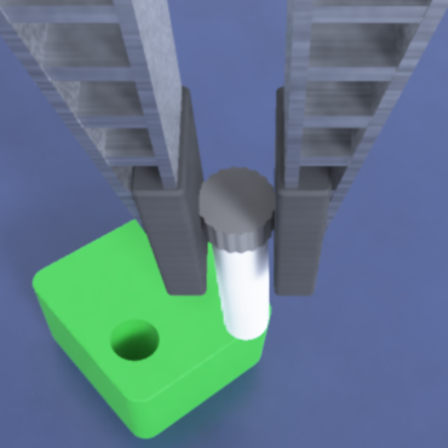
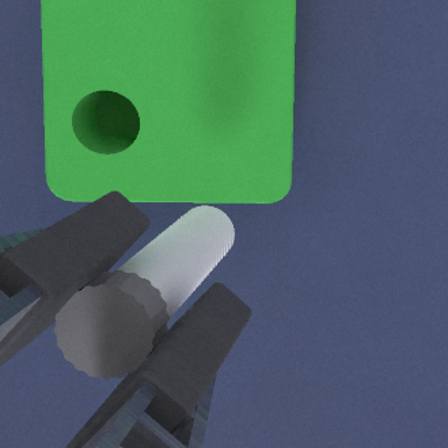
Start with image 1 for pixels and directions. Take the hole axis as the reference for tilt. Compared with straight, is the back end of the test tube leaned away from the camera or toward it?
Toward the camera

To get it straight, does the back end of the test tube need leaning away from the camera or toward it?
Away from the camera

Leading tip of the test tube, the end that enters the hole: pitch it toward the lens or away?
Toward the lens

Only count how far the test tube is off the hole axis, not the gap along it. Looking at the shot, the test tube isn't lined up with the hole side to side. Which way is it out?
Right

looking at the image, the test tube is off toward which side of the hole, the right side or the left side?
the right side

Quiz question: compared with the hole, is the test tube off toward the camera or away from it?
Toward it

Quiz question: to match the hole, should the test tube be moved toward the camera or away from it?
Away from it

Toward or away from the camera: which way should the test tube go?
Away from the camera

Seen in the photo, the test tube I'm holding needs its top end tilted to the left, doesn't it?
No

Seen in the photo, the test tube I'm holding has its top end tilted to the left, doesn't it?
Yes

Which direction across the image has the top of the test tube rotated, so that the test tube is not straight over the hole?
Left
